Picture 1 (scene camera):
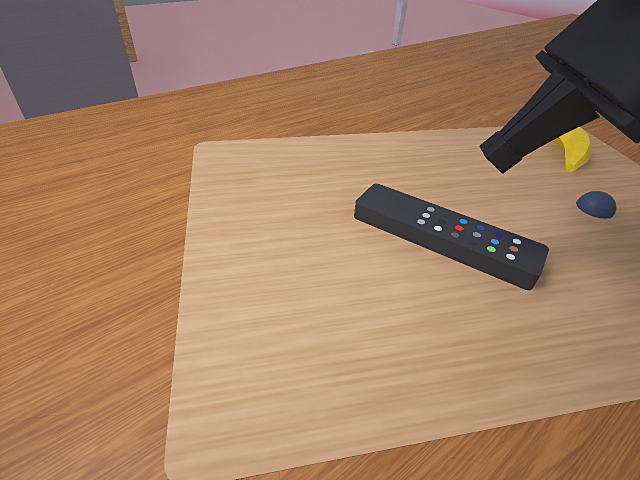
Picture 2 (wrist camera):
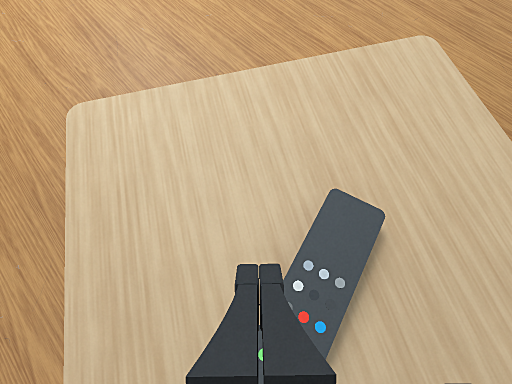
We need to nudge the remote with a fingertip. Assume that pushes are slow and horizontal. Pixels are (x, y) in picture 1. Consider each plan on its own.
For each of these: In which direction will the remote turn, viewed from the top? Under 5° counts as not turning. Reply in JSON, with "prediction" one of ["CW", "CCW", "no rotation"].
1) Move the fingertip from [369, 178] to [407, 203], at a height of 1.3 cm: {"prediction": "CCW"}
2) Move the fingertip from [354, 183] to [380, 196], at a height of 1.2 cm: {"prediction": "no rotation"}
